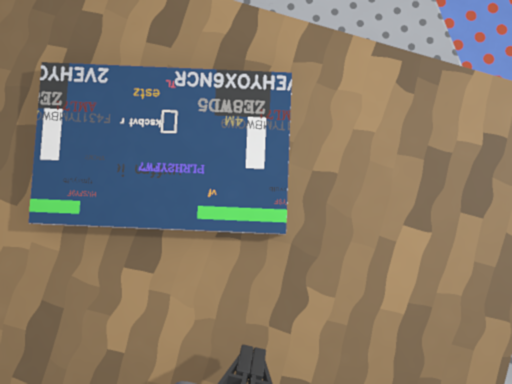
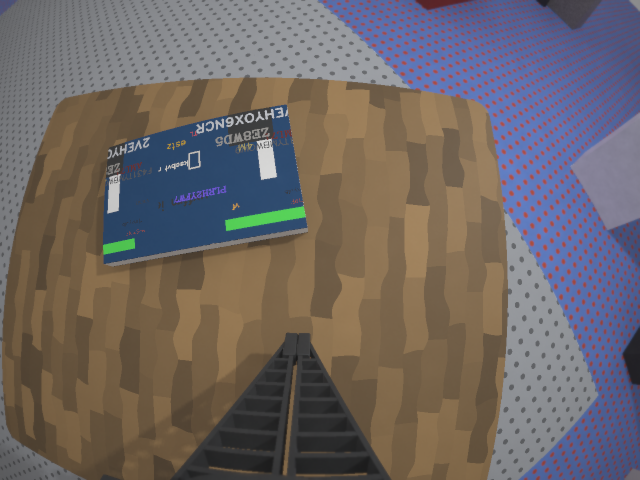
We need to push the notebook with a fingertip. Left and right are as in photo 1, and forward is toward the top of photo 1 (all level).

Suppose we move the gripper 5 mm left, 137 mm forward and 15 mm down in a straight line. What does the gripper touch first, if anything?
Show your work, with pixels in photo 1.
Path of the gripper's tip: (252, 351) to (244, 109)
Height above the table: 21 mm to 6 mm
After 68 mm, a finger hits the notebook at (237, 229).
Answer: The notebook
